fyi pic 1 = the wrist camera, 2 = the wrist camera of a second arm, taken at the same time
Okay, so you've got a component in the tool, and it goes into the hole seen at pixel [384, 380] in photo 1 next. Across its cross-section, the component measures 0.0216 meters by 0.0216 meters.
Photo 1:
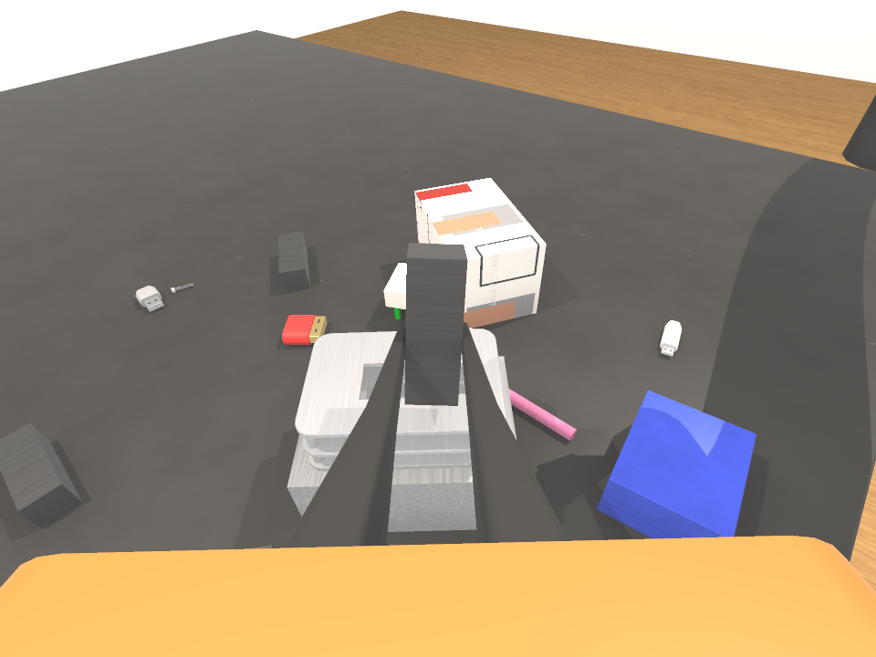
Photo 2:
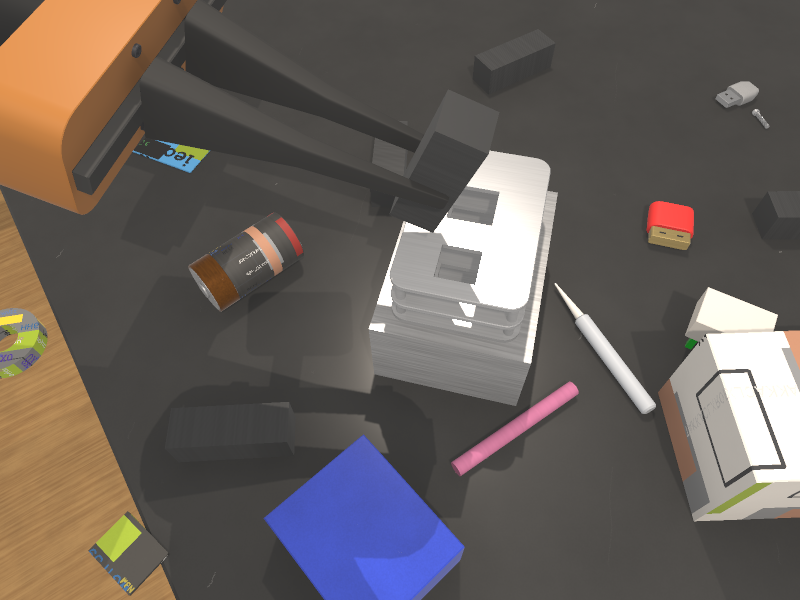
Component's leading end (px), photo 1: [431, 391]
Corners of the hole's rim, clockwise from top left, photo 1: [363, 363], [408, 362], [407, 398], [358, 399]
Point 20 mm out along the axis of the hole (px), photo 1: [380, 352]
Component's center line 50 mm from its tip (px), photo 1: [435, 278]
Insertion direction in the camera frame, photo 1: [0.03, 0.72, 0.69]
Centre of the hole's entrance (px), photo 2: [473, 204]
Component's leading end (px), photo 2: [417, 205]
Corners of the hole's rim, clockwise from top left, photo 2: [455, 184], [499, 191], [492, 225], [446, 217]
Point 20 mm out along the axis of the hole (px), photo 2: [476, 176]
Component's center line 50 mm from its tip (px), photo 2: [457, 139]
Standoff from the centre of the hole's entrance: 19 mm
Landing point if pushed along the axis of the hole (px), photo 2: [416, 231]
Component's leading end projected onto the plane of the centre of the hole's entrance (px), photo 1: [433, 418]

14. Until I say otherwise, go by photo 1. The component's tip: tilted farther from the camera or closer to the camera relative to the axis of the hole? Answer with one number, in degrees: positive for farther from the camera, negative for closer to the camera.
-18.9

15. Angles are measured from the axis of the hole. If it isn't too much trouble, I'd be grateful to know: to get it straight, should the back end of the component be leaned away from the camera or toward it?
Toward

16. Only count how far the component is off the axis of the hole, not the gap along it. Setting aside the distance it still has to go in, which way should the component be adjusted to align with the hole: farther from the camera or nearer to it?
Farther

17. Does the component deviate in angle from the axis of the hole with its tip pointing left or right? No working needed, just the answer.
Left

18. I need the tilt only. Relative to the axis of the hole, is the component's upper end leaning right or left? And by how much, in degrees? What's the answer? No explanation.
Right, 6.7°

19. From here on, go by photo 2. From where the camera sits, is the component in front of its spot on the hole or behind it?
in front

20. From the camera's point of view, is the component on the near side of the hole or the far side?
The near side.

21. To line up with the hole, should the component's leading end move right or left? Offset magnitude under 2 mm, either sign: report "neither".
Right

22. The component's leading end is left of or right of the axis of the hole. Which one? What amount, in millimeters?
Left, 27 mm
